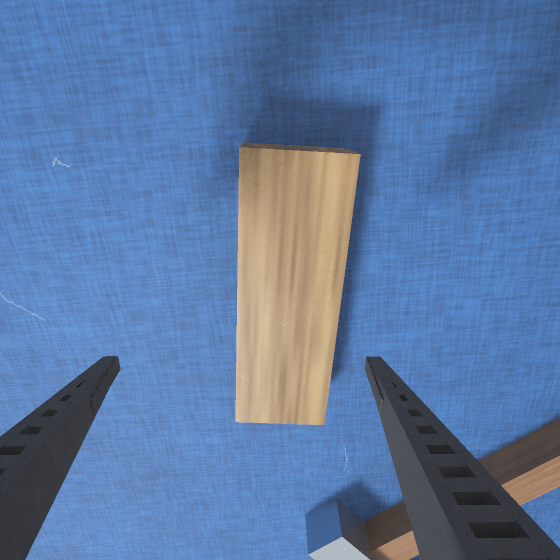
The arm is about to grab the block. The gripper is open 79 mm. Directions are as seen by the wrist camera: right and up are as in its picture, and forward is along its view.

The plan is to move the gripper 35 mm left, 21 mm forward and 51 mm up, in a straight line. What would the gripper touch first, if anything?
The block

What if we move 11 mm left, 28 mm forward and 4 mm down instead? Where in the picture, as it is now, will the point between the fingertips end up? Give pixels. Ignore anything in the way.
(221, 357)

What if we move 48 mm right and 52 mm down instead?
(391, 524)

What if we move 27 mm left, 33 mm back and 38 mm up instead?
(114, 232)

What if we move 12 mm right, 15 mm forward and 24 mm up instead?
(279, 286)

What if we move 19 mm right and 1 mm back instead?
(301, 363)

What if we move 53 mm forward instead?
(254, 338)

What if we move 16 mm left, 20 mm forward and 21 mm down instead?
(205, 407)
